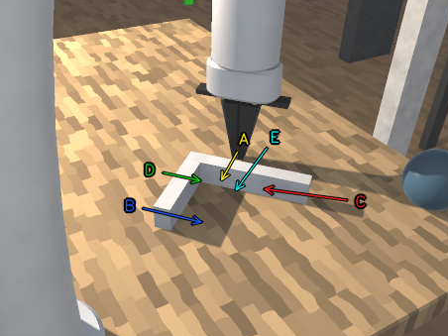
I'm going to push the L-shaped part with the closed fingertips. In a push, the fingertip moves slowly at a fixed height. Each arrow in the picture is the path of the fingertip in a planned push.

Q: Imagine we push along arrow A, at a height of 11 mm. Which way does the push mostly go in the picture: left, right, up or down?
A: down

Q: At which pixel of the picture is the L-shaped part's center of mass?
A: [221, 183]

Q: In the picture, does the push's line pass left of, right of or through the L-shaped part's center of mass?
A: Through it

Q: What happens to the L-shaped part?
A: It slides along with almost no turn.
